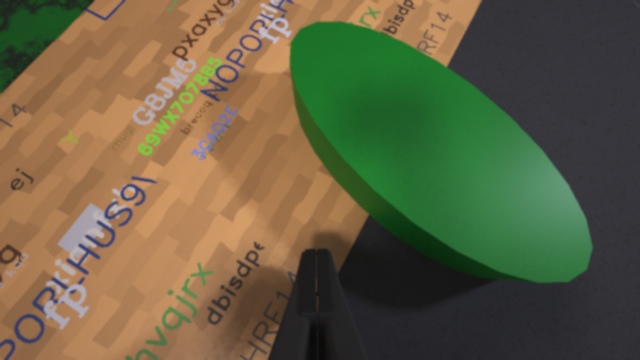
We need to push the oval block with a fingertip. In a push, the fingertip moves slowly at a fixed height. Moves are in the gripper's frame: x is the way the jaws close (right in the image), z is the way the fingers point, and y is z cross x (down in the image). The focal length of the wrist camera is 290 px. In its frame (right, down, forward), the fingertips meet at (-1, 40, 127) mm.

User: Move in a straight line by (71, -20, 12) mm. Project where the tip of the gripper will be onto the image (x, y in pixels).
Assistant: (469, 217)

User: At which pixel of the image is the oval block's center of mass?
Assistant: (412, 151)

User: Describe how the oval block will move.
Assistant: It slides, and turns counterclockwise by about 25° (seen from above).
